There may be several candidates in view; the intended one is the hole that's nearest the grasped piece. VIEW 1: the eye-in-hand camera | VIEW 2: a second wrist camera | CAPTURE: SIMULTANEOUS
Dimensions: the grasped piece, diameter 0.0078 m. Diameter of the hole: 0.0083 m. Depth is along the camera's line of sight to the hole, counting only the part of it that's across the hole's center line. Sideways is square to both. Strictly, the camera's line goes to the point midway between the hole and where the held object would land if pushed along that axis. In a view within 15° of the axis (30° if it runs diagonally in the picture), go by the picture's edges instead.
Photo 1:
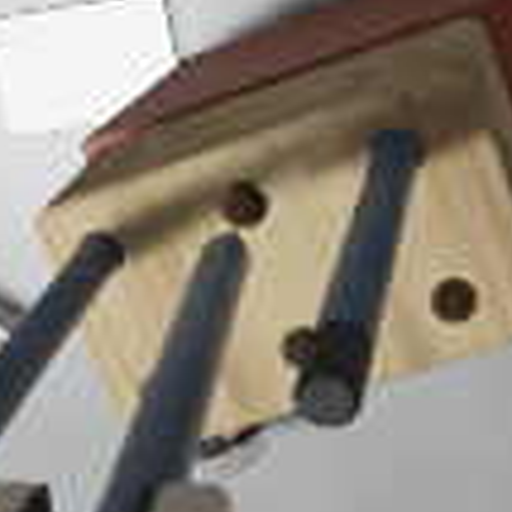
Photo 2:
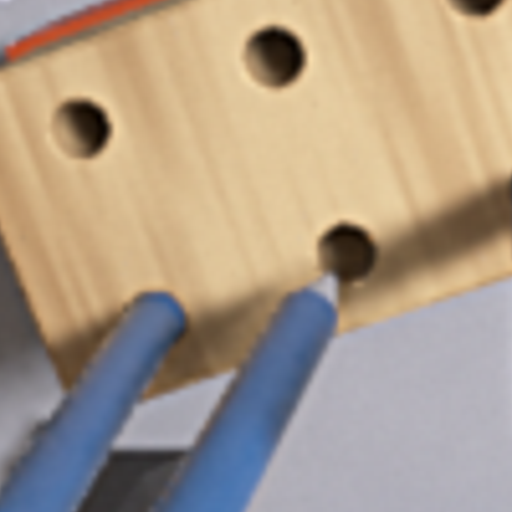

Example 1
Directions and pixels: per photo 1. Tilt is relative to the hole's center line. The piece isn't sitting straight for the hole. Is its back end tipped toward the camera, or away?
Toward
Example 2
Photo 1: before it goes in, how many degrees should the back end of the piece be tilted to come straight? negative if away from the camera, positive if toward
-7°
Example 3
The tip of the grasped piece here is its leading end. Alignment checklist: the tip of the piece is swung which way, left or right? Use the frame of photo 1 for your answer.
left
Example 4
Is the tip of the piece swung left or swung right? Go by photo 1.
It's swung left.
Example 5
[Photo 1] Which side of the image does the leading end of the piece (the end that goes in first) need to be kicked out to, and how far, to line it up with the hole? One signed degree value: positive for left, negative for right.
-2°
